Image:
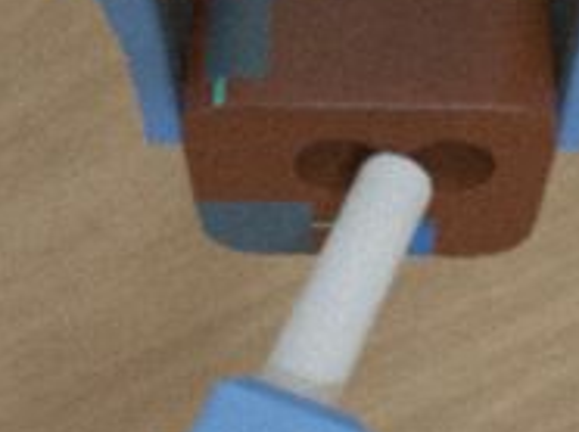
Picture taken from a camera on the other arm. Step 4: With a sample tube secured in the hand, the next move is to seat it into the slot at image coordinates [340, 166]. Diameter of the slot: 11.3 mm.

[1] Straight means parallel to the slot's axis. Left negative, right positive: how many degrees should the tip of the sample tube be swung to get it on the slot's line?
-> -22°
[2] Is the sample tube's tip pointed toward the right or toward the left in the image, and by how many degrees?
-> Toward the right, 22°
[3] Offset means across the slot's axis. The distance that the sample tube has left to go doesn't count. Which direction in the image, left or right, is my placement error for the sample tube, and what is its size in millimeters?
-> Right, 7.0 mm
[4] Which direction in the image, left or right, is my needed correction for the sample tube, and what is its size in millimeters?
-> Left, 7.0 mm
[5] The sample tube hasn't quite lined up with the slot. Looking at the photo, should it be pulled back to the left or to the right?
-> It should be pulled back to the left.
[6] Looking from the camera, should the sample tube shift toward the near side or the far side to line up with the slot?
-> Far side
